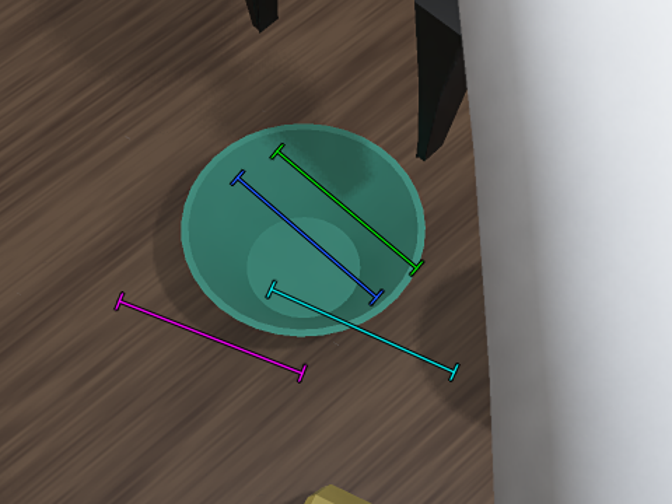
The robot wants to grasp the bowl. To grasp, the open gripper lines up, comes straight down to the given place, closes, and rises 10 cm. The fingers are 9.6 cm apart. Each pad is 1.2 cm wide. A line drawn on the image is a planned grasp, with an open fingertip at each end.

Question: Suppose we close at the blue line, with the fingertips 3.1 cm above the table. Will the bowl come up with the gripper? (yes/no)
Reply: no
